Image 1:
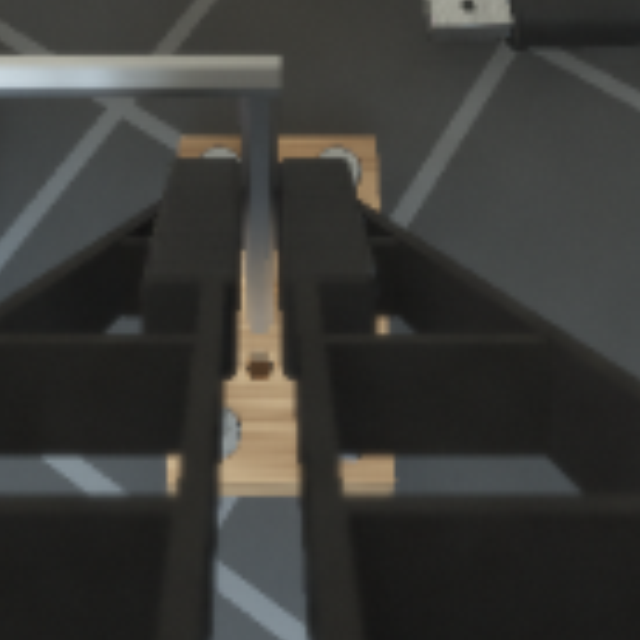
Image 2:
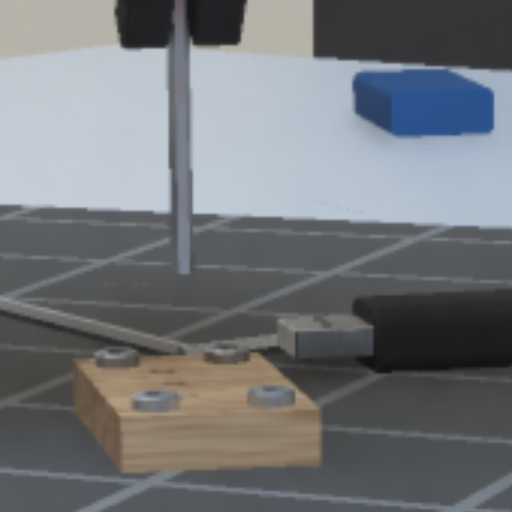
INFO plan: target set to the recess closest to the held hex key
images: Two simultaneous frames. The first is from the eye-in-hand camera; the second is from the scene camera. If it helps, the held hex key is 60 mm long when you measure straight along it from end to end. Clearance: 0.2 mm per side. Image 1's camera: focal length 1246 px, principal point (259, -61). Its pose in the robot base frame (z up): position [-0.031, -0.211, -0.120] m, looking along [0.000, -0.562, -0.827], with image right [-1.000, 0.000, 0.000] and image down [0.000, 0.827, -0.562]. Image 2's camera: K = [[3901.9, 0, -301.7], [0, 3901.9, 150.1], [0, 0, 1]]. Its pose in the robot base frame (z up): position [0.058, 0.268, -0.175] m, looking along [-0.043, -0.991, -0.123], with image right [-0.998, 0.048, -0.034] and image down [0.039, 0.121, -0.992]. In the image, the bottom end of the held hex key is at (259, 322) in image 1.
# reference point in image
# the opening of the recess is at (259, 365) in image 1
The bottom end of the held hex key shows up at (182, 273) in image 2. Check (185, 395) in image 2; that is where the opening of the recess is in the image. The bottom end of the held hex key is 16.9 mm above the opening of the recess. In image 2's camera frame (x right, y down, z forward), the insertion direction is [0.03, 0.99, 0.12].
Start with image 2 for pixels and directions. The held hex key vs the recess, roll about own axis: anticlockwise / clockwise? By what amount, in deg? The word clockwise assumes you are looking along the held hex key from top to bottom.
Unclear from this view: somewhere between 31° clockwise and 11° anticlockwise. I'd look again from closer, or from another side.
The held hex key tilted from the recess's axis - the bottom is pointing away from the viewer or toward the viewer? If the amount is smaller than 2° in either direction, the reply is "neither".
neither
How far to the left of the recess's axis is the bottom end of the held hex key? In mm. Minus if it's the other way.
0
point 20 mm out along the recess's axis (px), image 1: (259, 314)
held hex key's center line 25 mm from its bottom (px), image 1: (259, 241)
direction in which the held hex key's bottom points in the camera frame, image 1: [0.00, 0.56, 0.83]
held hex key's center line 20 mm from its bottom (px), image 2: (179, 128)
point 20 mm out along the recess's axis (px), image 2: (182, 251)
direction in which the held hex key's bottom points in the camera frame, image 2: [0.03, 0.99, 0.12]
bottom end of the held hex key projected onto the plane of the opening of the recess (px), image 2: (184, 395)
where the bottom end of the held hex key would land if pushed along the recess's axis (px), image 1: (259, 364)
